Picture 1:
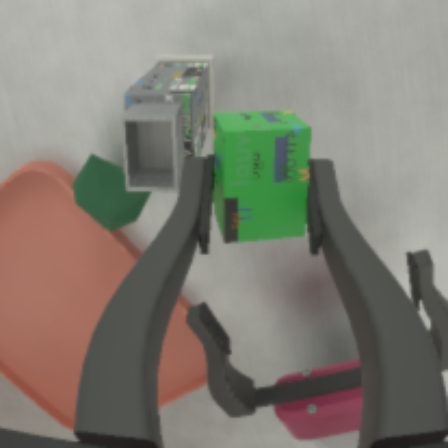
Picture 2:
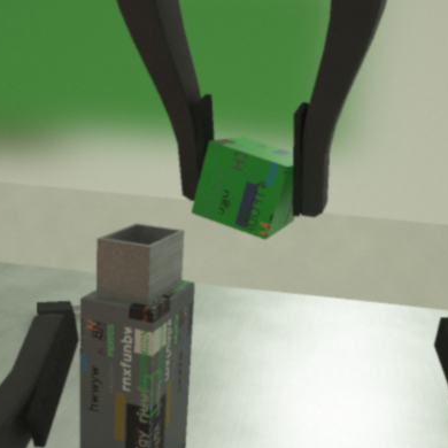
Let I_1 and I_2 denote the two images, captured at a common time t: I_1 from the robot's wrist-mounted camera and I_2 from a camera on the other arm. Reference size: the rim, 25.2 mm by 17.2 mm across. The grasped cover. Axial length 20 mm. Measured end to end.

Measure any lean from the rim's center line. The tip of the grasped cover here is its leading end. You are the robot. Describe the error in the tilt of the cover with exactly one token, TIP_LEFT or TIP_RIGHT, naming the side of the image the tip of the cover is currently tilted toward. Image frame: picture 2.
TIP_LEFT
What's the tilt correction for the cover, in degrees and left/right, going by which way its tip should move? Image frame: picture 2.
10.9° right
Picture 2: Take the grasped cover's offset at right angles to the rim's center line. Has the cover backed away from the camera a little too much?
No
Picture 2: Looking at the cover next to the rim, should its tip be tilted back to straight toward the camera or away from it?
Its tip should be tilted back toward the camera.
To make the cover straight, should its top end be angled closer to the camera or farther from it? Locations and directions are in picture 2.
It should be angled farther from the camera.
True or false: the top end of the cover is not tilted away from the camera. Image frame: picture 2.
True
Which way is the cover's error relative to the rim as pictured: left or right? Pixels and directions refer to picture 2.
Right
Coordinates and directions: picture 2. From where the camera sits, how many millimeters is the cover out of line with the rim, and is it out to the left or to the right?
30 mm, to the right
